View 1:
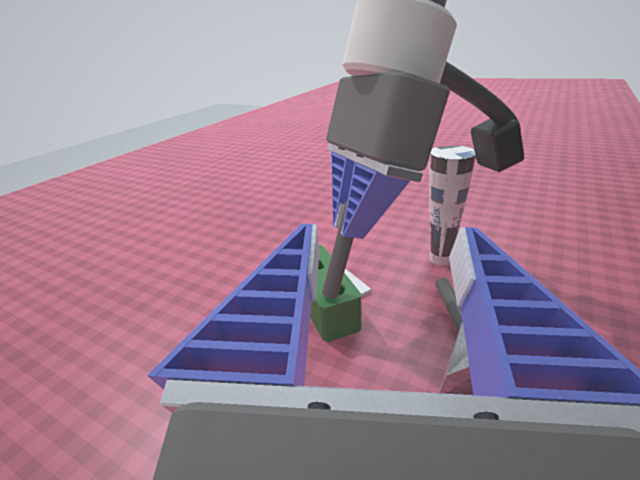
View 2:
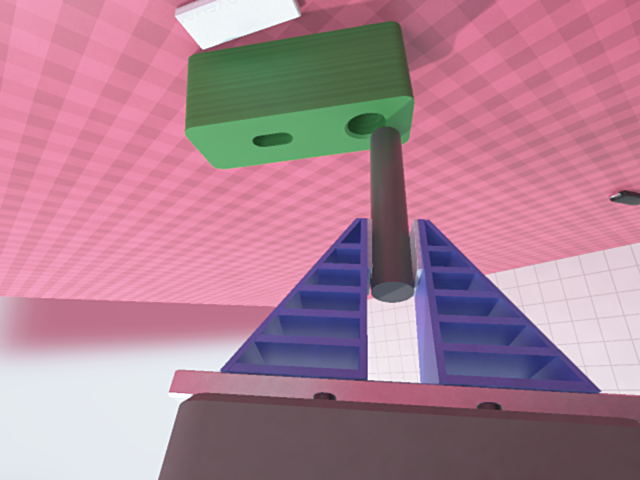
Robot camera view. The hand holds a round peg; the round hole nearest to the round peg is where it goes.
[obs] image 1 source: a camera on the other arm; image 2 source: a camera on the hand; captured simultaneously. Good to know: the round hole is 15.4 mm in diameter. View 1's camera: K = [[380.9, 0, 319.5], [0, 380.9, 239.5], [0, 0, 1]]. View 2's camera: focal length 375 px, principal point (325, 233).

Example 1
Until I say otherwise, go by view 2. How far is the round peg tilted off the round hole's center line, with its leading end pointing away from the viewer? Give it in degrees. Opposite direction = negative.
20.9
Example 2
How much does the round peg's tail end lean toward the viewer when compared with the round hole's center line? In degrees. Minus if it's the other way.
20.9
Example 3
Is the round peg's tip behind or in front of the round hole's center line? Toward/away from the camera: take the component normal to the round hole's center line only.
behind
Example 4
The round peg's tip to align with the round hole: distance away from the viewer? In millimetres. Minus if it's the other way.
-8
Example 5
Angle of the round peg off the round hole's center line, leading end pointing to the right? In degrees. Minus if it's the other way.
4.1
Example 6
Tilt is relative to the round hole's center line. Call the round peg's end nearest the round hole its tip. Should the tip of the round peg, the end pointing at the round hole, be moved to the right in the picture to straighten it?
No
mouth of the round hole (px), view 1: (335, 288)
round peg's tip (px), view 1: (329, 294)
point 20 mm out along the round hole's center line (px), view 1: (333, 267)
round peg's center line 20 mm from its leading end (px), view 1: (336, 270)
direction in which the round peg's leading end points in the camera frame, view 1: [-0.23, 0.93, 0.29]
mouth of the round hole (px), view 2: (366, 126)
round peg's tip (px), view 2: (385, 139)
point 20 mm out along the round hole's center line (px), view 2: (372, 171)
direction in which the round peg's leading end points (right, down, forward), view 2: [0.07, -0.79, 0.61]
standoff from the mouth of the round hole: 2 mm
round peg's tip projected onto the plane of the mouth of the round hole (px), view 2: (384, 134)
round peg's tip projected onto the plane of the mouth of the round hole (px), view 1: (330, 296)
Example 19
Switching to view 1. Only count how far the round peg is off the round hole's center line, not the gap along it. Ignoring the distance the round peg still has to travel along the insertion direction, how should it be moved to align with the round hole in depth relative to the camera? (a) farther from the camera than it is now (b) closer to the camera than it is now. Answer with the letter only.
a
